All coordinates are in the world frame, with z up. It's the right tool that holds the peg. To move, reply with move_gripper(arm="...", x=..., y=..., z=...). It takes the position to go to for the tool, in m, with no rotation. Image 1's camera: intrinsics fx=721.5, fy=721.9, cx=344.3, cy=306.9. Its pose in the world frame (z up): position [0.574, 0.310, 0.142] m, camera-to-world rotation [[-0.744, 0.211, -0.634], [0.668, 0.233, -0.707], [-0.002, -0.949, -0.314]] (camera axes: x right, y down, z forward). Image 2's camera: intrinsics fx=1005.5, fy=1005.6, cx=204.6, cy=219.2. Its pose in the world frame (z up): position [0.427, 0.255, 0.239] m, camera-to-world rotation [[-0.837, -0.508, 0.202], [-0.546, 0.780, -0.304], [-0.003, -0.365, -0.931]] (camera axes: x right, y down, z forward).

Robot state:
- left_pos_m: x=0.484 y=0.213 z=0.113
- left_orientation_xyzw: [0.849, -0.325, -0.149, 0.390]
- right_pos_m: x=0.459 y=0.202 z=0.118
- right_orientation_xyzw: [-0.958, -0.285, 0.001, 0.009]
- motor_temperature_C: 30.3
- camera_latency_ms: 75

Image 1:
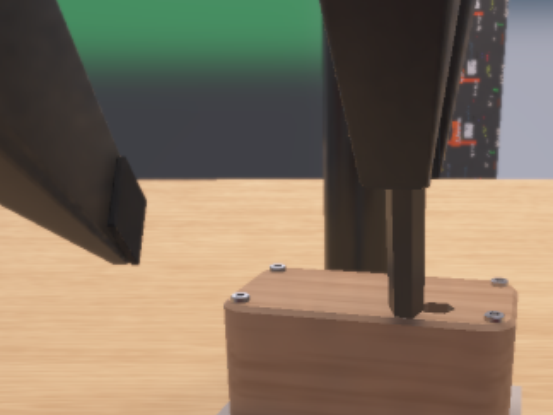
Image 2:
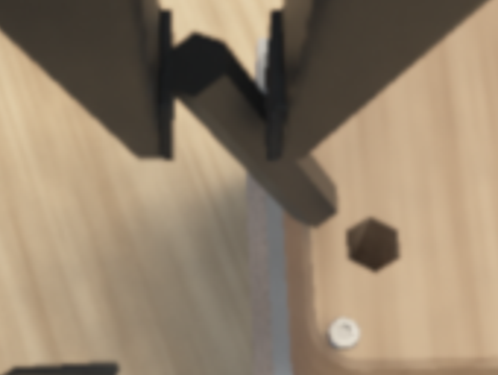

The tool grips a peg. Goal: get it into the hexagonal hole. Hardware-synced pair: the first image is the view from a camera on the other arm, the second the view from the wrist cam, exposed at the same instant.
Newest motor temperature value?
30.3 C

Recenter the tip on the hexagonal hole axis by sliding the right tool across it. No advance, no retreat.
move_gripper(arm="right", x=0.447, y=0.202, z=0.118)

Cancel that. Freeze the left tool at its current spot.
move_gripper(arm="left", x=0.484, y=0.213, z=0.113)
